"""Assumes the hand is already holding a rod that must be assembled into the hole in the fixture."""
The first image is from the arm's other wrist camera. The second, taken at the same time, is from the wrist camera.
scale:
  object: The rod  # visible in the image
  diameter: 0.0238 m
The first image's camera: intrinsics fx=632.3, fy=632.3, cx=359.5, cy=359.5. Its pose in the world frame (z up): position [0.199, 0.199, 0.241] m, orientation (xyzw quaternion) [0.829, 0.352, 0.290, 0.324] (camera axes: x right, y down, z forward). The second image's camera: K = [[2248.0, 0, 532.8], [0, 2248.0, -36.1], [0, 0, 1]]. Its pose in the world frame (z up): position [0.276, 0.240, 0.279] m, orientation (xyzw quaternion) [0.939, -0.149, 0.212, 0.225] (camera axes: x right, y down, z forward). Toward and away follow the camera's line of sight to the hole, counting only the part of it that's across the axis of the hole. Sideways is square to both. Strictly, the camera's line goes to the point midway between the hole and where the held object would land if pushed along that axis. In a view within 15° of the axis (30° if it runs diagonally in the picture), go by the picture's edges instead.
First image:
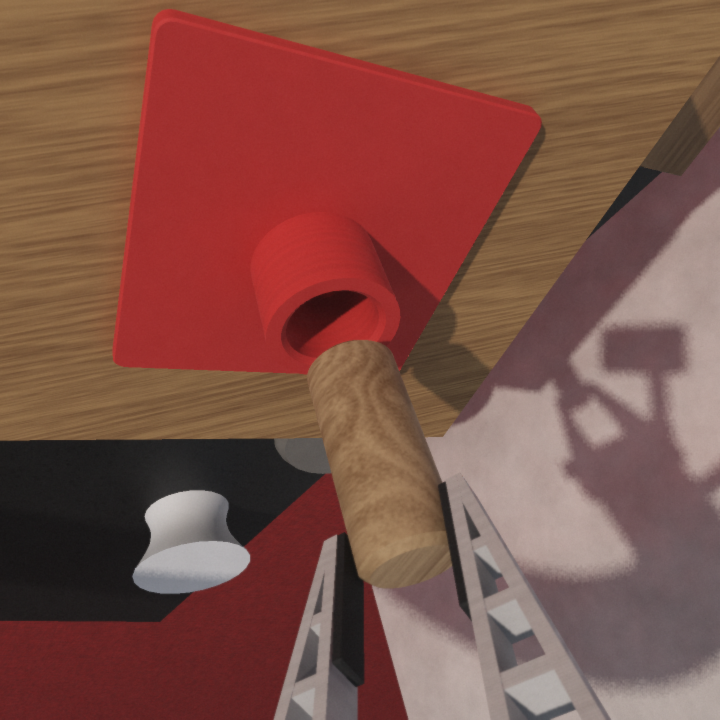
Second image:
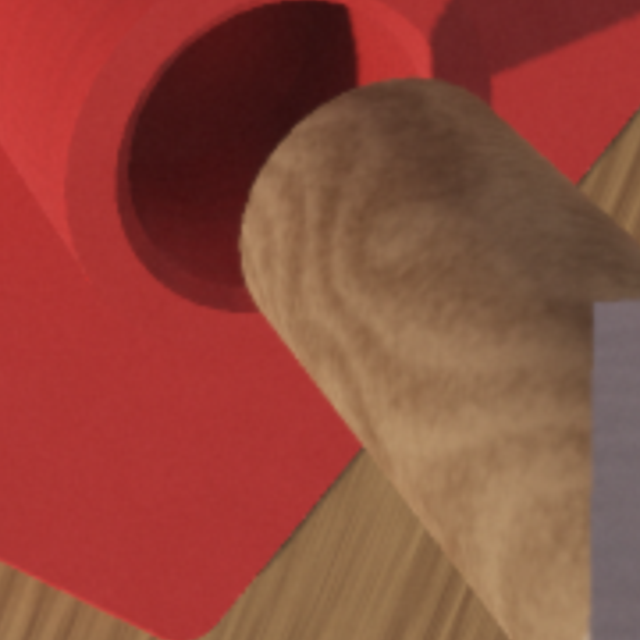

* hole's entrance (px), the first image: (334, 330)
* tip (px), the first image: (349, 365)
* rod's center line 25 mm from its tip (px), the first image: (374, 442)
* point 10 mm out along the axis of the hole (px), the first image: (343, 357)
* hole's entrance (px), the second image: (288, 154)
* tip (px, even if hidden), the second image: (373, 205)
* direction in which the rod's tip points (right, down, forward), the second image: [-0.47, -0.36, 0.81]
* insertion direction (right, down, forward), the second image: [-0.47, -0.36, 0.81]
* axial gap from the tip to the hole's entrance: 11.3 mm
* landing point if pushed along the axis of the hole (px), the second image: (317, 144)
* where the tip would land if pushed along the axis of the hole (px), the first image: (339, 334)
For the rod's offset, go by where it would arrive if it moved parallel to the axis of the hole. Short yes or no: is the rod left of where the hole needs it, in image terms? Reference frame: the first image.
No
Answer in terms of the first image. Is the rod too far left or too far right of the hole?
right
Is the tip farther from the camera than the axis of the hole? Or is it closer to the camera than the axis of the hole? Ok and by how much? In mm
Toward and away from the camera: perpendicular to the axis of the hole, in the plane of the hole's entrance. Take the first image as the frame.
2.4 mm farther
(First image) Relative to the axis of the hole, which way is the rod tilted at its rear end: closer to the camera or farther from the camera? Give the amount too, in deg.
0 deg
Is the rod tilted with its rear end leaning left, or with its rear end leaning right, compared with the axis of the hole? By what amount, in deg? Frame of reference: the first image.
0 deg
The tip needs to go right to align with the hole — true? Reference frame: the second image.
no
